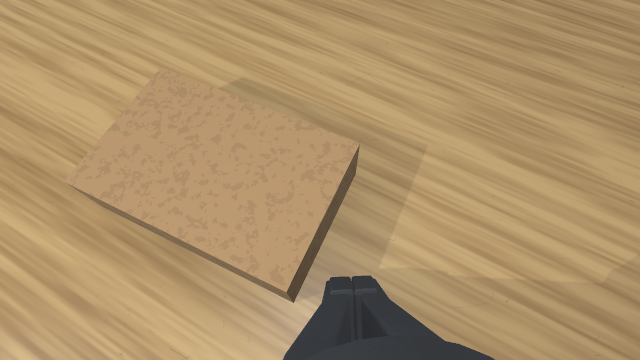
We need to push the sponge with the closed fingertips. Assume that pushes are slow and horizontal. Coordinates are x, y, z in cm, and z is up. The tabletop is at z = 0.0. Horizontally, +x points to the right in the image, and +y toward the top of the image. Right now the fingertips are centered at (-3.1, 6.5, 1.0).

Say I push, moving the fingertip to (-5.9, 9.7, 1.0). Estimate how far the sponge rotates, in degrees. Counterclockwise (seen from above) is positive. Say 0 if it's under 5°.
0

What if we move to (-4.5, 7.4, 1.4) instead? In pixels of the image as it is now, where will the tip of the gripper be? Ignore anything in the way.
(317, 278)

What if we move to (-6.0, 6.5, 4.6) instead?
(266, 287)
